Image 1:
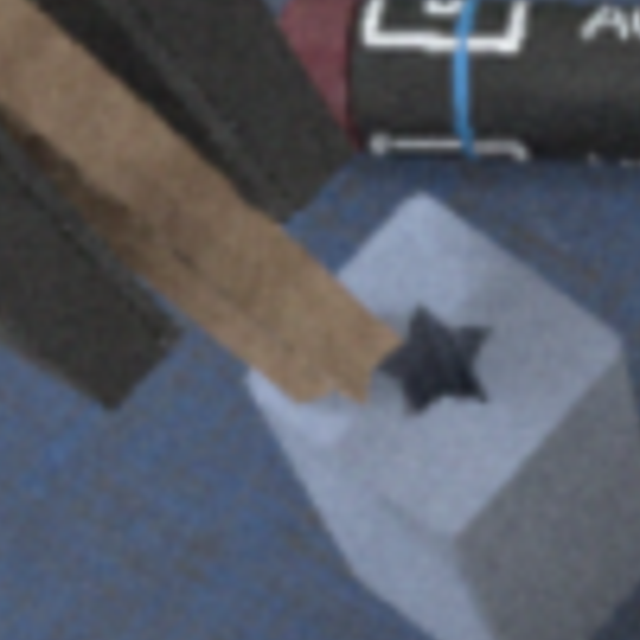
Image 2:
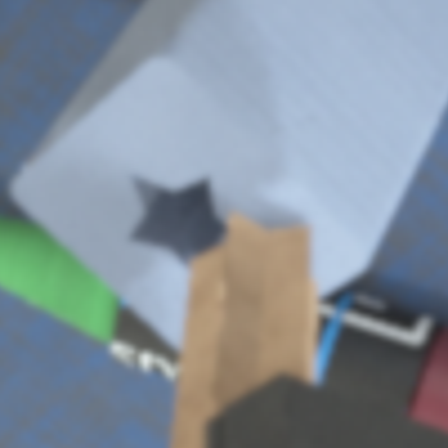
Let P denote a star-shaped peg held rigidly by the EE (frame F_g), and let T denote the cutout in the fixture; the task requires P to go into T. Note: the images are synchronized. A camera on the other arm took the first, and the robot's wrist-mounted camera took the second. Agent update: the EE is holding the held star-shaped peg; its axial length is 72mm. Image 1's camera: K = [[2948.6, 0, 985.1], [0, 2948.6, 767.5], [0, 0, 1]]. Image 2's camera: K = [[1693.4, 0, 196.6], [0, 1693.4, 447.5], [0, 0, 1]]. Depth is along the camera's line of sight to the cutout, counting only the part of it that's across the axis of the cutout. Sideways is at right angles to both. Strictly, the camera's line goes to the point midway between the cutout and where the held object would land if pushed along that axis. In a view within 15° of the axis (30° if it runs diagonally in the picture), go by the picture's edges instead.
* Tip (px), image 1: (345, 359)
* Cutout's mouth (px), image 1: (434, 362)
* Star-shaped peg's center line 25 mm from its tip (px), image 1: (202, 236)
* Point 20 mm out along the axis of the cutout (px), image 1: (394, 267)
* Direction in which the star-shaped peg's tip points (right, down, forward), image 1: [0.29, 0.30, 0.91]
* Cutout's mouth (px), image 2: (183, 224)
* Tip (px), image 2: (259, 255)
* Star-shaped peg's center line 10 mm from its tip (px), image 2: (254, 335)
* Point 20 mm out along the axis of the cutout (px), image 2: (94, 368)
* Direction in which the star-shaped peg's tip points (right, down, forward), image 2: [0.07, -0.76, 0.65]
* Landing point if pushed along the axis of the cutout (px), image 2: (266, 244)
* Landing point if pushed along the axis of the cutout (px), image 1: (348, 366)
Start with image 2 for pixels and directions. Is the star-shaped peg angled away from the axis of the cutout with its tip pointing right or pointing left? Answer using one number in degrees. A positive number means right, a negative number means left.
-17
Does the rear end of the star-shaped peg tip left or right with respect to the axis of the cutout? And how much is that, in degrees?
17° right
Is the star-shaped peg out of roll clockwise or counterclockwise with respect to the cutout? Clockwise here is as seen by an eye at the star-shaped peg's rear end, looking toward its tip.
Clockwise
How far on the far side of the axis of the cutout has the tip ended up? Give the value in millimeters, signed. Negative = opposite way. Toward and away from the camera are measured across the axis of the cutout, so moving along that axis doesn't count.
-3
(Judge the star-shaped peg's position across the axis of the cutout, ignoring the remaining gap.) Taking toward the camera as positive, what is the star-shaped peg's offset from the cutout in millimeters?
3 mm
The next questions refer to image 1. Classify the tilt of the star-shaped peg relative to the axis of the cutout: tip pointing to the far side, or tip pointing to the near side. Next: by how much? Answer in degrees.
9° to the near side
